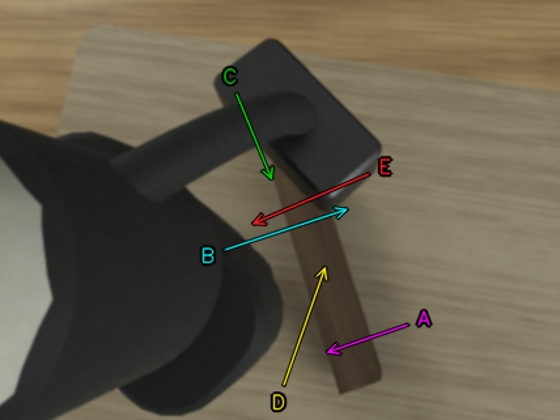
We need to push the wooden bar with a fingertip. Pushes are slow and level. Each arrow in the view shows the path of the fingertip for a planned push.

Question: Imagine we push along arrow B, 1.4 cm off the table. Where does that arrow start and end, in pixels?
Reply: From (225, 249) to (346, 209)

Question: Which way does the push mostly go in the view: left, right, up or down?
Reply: right

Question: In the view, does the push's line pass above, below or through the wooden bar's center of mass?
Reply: Above it

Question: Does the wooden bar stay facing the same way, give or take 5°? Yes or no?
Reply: No
